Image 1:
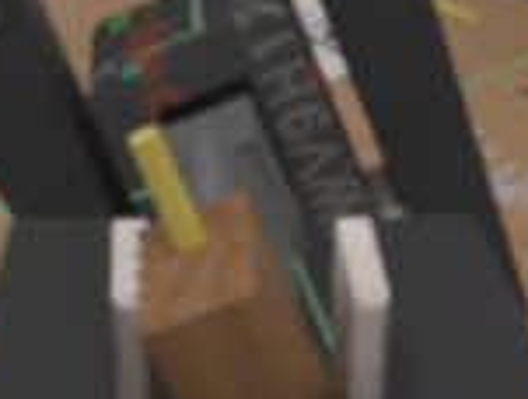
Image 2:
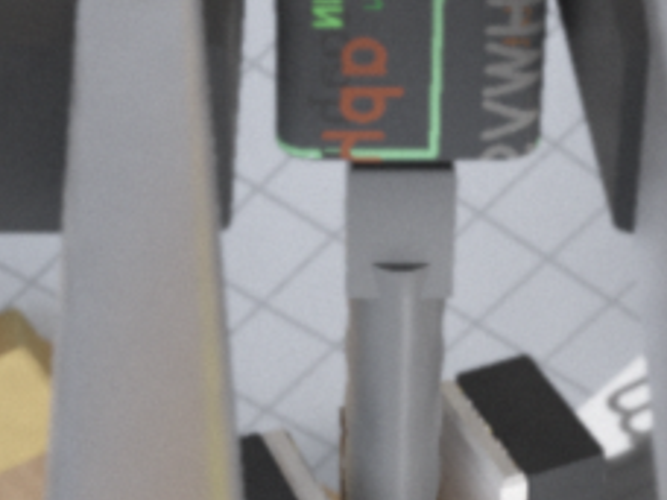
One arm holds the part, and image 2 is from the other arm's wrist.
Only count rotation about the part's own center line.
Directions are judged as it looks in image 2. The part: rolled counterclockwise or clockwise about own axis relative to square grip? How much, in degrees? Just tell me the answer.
clockwise, 23°

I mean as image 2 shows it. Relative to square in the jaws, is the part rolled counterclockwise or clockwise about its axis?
clockwise

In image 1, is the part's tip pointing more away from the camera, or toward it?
away
